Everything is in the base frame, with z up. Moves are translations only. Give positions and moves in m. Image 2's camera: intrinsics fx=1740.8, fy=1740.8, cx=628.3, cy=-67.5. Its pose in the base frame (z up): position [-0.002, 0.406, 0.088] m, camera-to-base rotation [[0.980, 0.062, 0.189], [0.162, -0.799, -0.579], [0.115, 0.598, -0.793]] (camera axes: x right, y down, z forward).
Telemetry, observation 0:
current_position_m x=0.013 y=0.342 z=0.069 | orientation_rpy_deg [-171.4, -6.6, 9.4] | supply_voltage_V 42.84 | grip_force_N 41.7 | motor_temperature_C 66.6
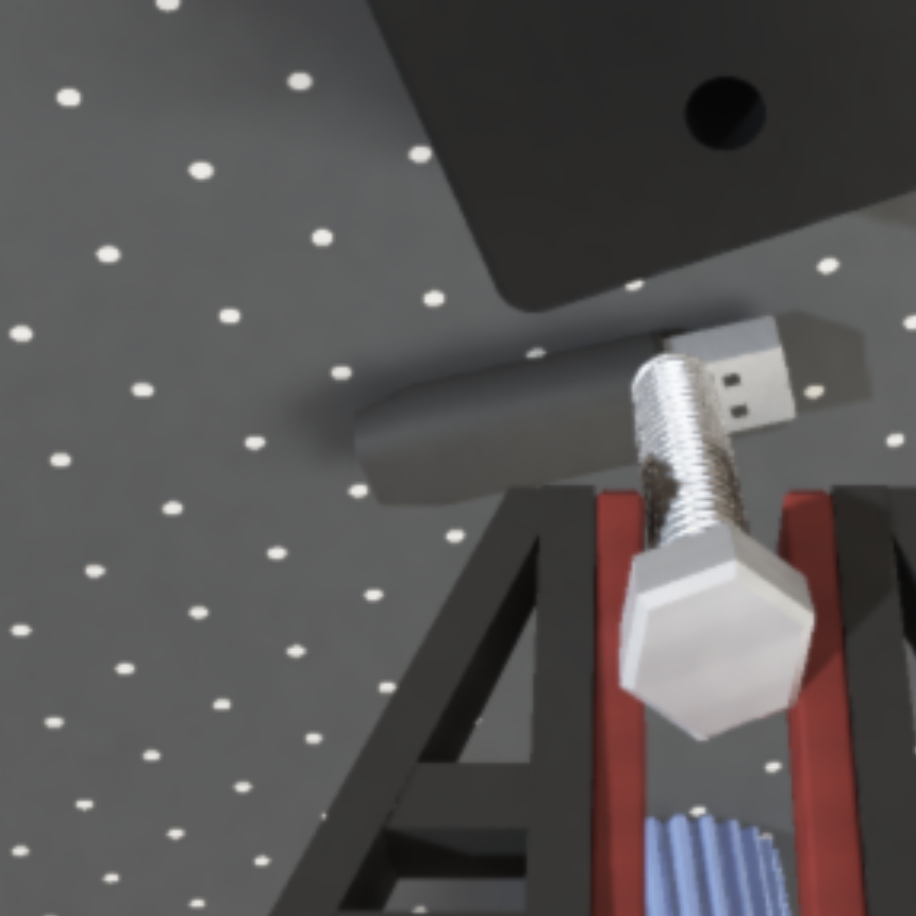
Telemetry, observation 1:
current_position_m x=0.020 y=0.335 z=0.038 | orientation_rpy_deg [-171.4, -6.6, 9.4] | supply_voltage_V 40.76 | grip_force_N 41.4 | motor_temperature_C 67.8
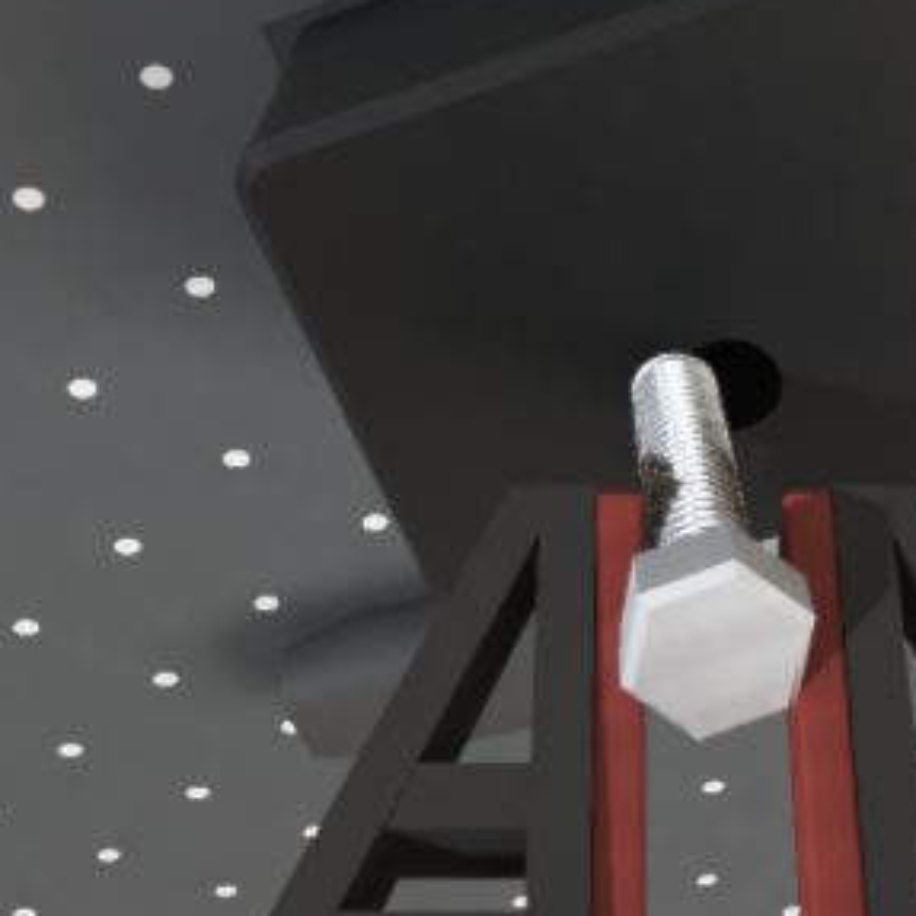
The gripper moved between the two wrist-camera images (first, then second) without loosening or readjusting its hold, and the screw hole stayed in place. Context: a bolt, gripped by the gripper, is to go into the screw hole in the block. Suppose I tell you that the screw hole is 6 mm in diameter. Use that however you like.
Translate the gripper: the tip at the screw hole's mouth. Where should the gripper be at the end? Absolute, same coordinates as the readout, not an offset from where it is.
x=0.023 y=0.335 z=0.038

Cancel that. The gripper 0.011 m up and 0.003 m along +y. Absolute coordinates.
x=0.020 y=0.338 z=0.049
